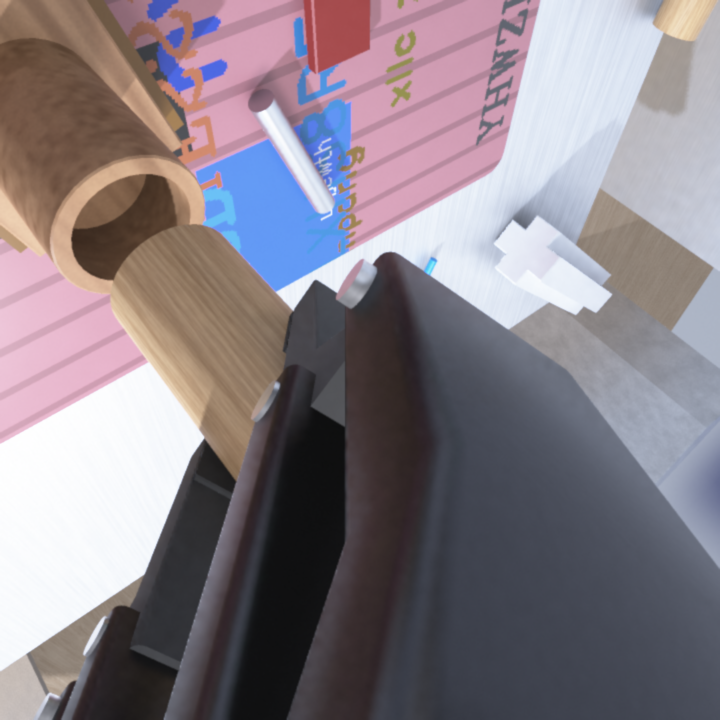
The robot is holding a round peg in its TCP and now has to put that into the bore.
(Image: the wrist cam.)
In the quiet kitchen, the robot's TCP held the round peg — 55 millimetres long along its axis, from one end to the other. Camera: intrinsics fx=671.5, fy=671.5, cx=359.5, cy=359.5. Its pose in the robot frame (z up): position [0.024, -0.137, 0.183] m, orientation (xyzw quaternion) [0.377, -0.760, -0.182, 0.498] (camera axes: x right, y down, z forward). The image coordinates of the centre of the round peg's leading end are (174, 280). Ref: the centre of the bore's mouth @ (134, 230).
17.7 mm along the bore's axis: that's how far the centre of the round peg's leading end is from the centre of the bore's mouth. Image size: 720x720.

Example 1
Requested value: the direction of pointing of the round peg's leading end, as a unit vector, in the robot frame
[0.00, 0.00, -1.00]
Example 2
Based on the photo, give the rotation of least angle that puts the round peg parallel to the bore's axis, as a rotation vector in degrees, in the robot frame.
[0, 0, 0]
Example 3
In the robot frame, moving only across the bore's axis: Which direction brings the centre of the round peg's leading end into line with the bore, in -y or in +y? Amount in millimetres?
-y, 0.2 mm
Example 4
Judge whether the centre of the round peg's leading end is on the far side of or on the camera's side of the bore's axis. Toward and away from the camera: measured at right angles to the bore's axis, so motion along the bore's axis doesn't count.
camera's side
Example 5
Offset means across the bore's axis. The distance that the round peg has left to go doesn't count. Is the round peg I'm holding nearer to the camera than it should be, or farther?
It's nearer than it should be.
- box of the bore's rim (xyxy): [71, 174, 190, 280]
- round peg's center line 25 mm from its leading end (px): (248, 369)
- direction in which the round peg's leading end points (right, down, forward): [-0.62, -0.65, 0.44]
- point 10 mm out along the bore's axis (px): (158, 259)
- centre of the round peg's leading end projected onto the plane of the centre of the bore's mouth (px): (129, 227)
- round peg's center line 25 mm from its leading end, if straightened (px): (248, 369)
